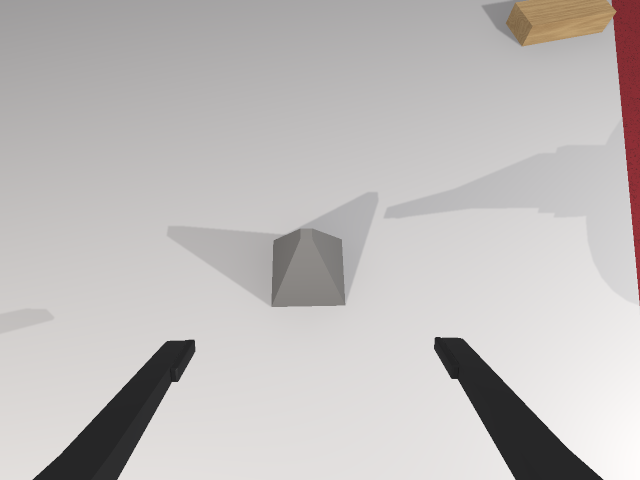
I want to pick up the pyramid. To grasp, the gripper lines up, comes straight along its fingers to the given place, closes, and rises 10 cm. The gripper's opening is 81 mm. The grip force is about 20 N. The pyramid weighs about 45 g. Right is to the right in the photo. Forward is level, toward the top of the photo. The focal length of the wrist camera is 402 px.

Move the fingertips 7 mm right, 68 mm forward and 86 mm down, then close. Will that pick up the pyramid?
Yes

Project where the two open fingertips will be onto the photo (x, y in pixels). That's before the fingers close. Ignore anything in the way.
[260, 260] and [393, 260]

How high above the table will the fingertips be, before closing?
29 mm
